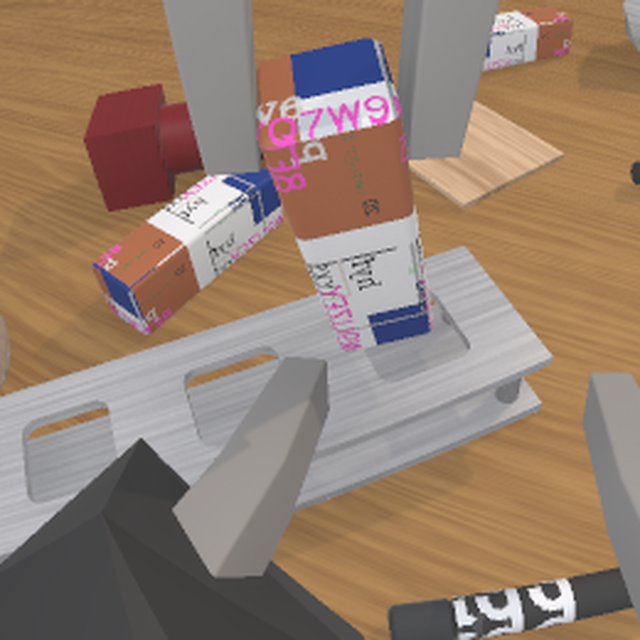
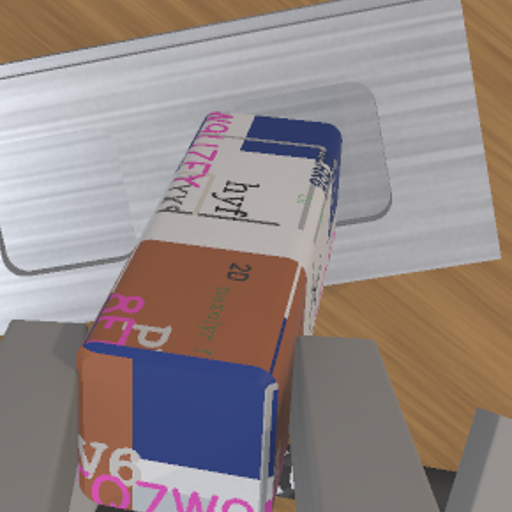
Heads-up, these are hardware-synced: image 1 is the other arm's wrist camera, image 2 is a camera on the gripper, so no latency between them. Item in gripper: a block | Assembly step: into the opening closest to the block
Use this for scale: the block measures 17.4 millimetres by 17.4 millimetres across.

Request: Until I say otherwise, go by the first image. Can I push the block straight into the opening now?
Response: Not yet. Tilt the block's rear end 5.8 degrees right and 11.9 degrees to the far side, pivoting on its leading end. Turn it 14.1 degrees counterclockwise, as seen from its rear end. Shift the block 5.3 mm right and 0.8 mm to the far side. Then push it straight in.
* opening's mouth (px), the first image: (409, 334)
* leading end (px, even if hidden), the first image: (380, 304)
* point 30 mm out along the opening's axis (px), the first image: (406, 216)
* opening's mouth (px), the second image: (311, 160)
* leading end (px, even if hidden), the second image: (270, 177)
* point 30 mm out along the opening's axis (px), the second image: (316, 230)
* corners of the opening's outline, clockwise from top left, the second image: (226, 103), (371, 77), (395, 217), (253, 240)
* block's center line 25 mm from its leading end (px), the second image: (232, 278)
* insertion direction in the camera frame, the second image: [0.11, -0.20, 0.97]
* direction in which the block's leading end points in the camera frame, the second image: [0.24, -0.37, 0.89]
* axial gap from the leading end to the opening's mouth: 9.8 mm
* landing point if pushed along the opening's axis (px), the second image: (271, 158)
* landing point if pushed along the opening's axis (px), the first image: (382, 338)
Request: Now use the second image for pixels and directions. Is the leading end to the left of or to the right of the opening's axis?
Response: left
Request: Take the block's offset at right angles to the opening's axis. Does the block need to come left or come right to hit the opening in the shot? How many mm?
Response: Right, 5.4 mm
